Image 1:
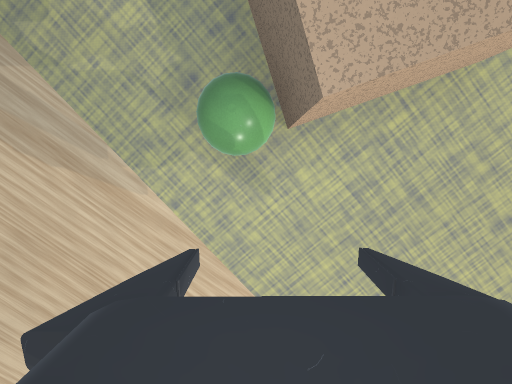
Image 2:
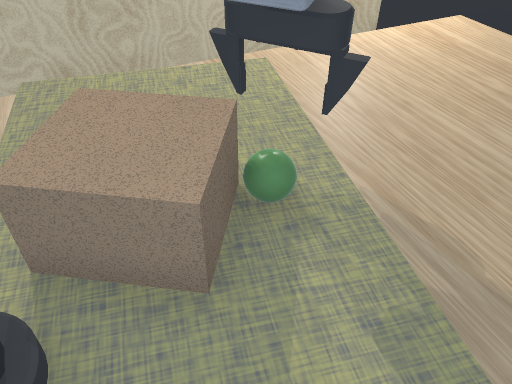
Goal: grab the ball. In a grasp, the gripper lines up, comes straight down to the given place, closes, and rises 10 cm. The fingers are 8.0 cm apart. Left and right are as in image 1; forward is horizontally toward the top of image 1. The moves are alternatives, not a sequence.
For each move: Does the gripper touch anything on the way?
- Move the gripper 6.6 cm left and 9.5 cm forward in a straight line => Yes.
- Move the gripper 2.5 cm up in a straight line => No.
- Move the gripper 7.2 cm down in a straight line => Yes.
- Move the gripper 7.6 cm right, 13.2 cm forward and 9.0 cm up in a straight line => No.
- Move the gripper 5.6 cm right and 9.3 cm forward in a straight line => Yes.
